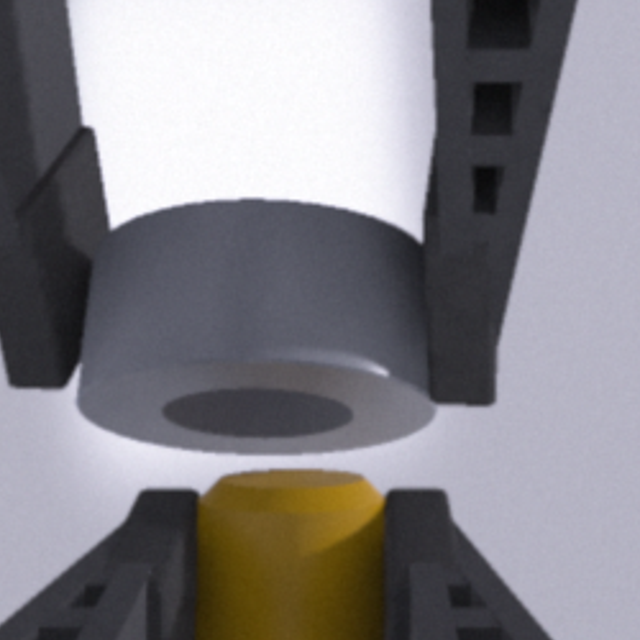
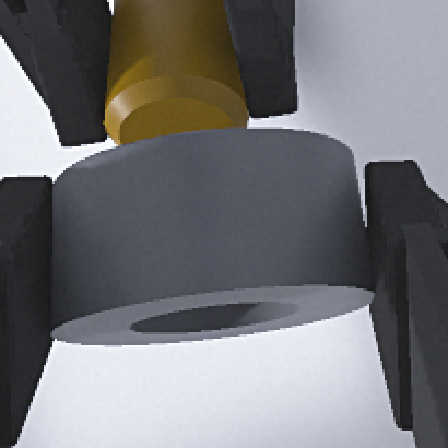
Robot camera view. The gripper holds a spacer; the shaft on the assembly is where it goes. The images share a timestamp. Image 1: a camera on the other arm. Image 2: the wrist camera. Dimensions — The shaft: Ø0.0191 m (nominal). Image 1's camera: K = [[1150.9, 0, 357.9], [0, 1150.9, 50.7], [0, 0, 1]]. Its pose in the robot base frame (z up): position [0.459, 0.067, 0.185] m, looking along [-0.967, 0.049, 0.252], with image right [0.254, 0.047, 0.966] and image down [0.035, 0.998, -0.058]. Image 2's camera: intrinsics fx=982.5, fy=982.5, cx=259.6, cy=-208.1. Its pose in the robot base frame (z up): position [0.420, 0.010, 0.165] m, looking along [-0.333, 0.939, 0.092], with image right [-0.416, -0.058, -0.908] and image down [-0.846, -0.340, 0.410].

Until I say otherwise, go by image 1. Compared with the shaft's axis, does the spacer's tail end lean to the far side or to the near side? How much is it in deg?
19° to the far side
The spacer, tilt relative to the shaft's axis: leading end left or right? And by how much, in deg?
1° left
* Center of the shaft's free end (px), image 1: [292, 477]
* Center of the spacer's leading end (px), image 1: [258, 415]
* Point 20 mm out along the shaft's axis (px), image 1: [294, 280]
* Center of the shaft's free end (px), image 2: [176, 134]
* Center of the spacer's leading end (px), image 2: [205, 174]
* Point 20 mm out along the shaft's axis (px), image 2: [175, 285]
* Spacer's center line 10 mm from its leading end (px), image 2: [211, 260]
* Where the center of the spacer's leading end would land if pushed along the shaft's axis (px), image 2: [204, 131]
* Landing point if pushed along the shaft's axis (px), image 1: [257, 477]
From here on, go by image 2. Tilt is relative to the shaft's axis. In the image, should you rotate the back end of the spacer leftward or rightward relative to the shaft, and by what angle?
Leftward, 4°
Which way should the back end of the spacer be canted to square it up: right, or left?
It should be canted left.
